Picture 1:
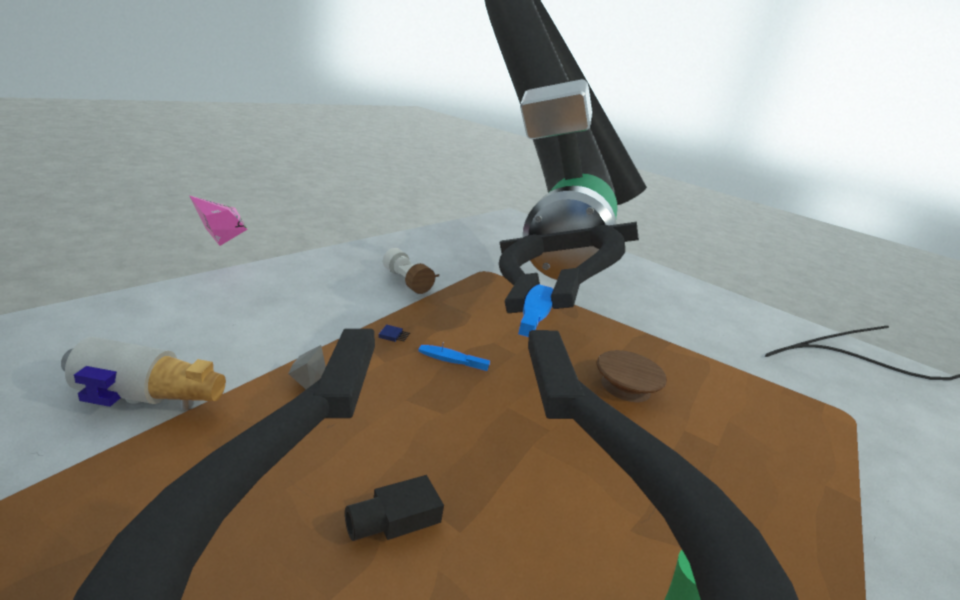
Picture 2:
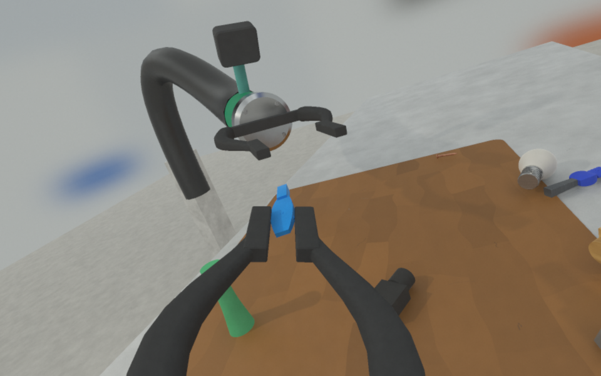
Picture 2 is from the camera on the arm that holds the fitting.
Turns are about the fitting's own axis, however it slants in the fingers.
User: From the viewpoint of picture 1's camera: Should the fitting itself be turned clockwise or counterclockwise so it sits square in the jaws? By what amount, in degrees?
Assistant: counterclockwise, 22°
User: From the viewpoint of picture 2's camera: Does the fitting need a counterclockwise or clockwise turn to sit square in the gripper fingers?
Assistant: clockwise
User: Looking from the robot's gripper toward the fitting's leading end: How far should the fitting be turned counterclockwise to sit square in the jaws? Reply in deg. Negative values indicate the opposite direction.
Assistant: -22
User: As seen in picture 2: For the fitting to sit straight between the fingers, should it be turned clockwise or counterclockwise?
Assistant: clockwise
